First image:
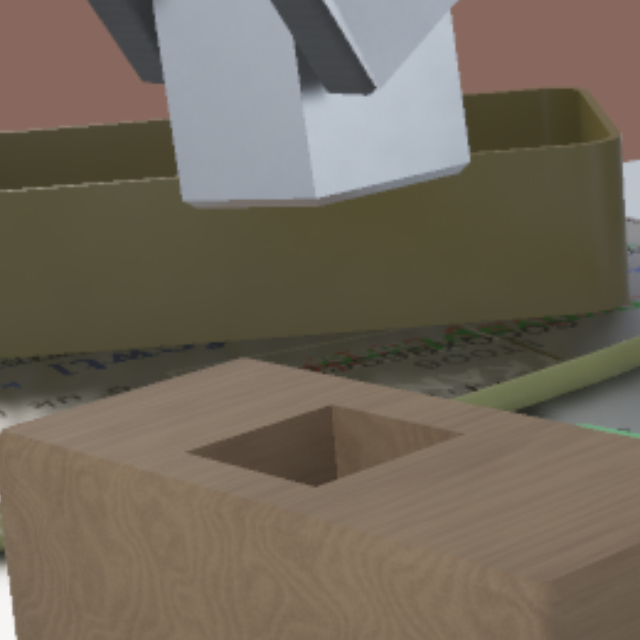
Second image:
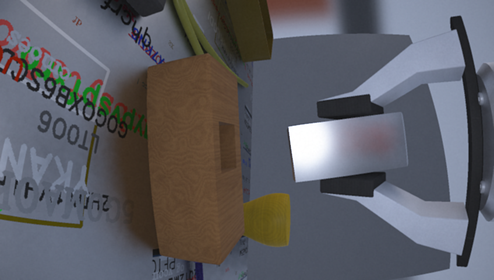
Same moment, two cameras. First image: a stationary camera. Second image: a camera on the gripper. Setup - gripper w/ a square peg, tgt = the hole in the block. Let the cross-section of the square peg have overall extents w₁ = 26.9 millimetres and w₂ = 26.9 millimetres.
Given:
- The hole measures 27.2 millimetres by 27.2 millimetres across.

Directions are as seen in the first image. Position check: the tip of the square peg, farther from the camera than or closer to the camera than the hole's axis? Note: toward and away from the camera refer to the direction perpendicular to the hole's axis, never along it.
closer
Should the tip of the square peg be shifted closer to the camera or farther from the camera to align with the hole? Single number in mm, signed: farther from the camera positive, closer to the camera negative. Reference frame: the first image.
3.9
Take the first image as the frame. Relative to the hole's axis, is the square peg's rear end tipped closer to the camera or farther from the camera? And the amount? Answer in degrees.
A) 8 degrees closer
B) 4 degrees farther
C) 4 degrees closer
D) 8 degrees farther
B
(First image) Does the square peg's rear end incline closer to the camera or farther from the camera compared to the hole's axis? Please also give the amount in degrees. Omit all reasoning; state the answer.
4 degrees farther
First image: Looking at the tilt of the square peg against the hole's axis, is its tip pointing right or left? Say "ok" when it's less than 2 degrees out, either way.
right
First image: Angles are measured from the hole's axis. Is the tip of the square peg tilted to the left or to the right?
The tip is tilted to the right.
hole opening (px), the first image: (324, 443)
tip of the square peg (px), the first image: (326, 190)
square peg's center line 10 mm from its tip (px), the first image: (316, 115)
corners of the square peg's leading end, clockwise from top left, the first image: (196, 208), (334, 176), (458, 173), (318, 206)
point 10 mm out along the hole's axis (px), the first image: (317, 372)
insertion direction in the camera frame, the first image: [0.09, 0.97, 0.21]
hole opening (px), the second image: (228, 146)
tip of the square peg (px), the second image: (291, 153)
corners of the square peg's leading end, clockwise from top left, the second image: (286, 129), (289, 131), (295, 172), (293, 179)
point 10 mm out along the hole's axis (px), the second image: (245, 146)
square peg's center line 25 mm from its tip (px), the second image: (337, 147)
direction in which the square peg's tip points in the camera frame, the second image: [-0.96, 0.13, 0.26]
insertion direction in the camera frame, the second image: [-0.96, 0.04, 0.26]
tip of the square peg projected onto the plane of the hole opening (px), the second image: (228, 155)
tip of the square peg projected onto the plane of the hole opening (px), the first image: (349, 449)
